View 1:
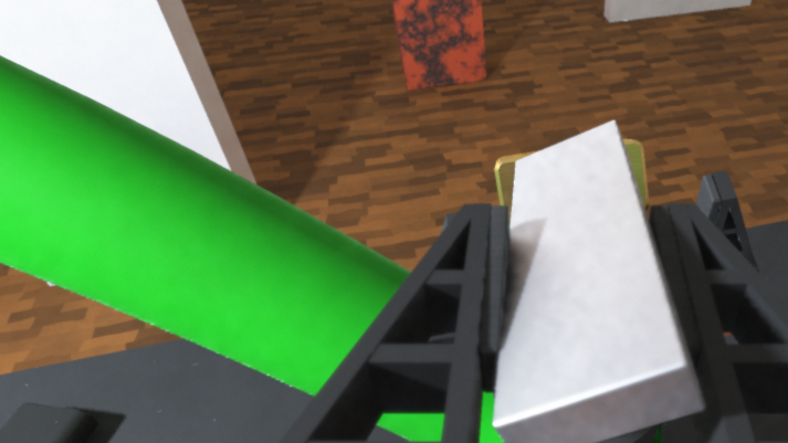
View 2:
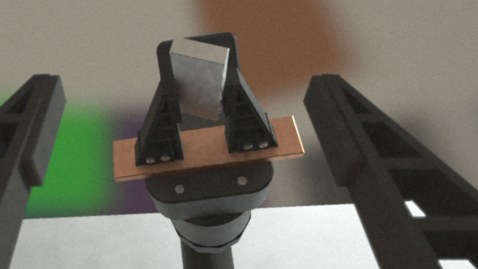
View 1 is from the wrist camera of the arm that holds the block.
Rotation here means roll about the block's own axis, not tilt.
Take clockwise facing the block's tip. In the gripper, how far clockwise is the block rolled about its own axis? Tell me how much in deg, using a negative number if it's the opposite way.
24
